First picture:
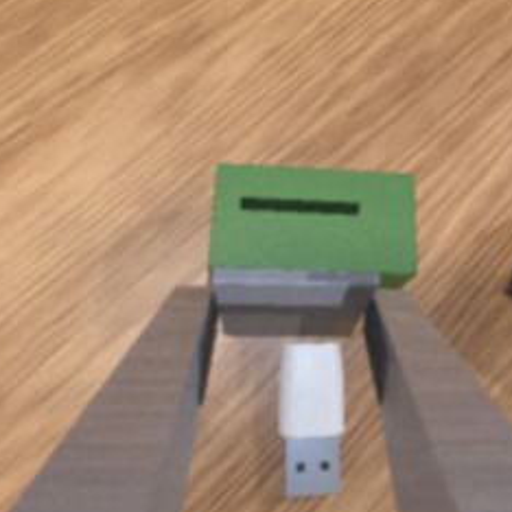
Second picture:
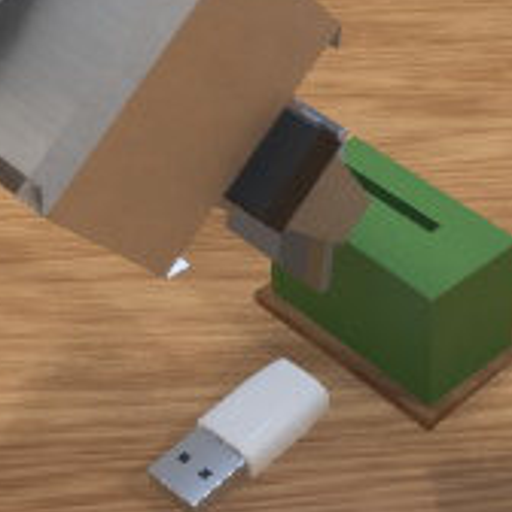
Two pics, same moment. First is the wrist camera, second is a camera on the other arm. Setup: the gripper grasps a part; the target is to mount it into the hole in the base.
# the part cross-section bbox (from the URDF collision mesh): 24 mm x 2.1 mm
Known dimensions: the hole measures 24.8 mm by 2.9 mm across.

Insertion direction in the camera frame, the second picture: [-0.05, 0.80, 0.60]
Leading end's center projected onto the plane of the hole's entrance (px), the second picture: (276, 259)
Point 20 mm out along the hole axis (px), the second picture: (387, 109)
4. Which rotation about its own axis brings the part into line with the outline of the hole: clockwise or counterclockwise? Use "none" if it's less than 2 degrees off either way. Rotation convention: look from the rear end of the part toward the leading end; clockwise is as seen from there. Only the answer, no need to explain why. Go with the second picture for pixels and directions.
none
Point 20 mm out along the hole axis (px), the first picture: (306, 174)
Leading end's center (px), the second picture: (276, 258)
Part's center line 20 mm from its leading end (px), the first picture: (293, 300)
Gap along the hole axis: 0.3 mm
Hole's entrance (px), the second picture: (387, 197)
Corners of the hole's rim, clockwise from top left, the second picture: (334, 170), (346, 163), (441, 225), (430, 233)
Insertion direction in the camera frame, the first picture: [-0.13, 0.36, 0.93]
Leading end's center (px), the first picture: (288, 331)
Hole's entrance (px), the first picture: (300, 206)
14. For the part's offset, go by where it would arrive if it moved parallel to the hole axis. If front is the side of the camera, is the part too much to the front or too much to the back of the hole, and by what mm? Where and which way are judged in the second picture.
Too much to the front, 15.7 mm.
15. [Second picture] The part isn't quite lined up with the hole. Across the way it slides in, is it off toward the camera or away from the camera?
toward
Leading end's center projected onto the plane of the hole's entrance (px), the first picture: (288, 331)
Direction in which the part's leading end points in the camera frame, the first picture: [-0.13, 0.50, 0.86]
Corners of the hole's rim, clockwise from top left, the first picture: (240, 196), (359, 202), (359, 215), (239, 210)
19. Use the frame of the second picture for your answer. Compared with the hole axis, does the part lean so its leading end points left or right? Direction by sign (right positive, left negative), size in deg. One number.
-7
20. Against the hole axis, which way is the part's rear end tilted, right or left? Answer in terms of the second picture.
Right
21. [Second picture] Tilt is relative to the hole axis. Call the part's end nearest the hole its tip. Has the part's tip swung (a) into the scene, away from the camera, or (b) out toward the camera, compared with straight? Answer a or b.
b
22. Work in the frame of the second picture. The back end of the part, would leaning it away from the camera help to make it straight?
No
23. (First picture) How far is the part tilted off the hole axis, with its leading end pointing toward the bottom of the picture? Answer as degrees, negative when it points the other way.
9
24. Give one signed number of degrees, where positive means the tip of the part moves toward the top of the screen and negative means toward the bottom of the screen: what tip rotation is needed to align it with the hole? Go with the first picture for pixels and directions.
9
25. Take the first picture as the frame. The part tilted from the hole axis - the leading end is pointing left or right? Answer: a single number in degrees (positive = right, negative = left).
0
